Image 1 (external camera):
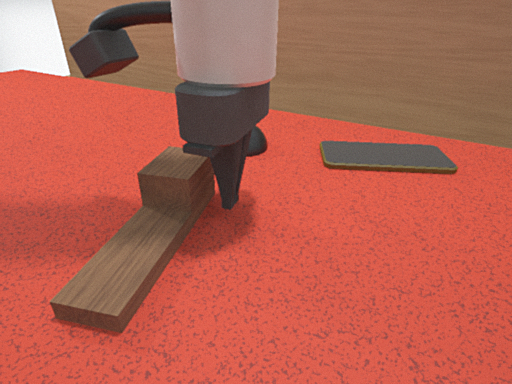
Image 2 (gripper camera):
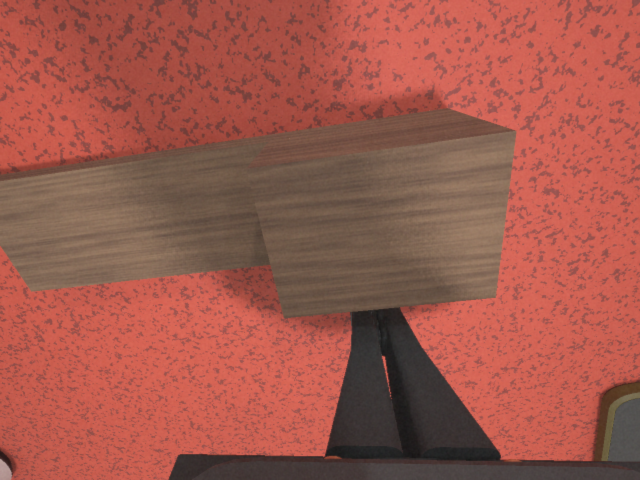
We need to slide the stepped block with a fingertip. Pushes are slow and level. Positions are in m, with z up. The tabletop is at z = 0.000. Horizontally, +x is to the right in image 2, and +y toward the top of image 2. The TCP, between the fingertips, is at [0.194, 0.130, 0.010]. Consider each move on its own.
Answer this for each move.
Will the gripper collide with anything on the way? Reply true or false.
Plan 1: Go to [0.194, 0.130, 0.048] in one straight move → false
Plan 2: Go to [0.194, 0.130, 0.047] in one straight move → false
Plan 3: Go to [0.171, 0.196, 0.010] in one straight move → true
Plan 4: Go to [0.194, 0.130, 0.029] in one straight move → false
